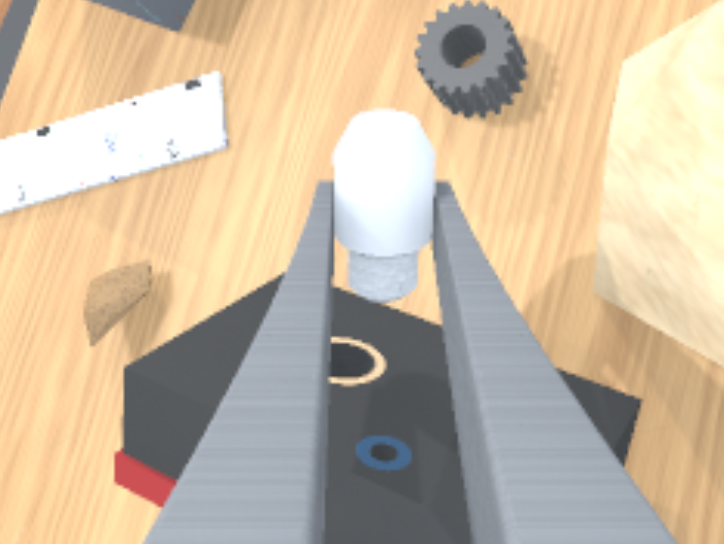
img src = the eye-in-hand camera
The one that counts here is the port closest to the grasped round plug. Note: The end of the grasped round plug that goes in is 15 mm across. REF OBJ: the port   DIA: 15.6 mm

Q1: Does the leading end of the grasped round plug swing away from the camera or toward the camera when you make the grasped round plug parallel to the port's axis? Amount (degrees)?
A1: toward, 4°
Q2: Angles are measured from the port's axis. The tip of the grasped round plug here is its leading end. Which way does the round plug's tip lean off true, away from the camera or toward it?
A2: Away
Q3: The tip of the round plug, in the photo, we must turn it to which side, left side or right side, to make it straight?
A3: left
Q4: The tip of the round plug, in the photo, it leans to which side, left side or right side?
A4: right
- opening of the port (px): (341, 360)
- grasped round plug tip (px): (382, 289)
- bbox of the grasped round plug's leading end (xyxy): [358, 277, 406, 302]
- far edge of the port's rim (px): (344, 342)
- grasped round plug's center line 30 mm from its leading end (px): (384, 162)
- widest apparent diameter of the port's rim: 69 px
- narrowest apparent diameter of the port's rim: 36 px
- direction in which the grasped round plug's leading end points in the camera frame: [0.00, 0.89, 0.45]
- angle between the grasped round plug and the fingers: 90°
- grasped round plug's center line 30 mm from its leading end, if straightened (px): (400, 159)
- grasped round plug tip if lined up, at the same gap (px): (351, 282)
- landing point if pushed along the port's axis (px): (371, 368)
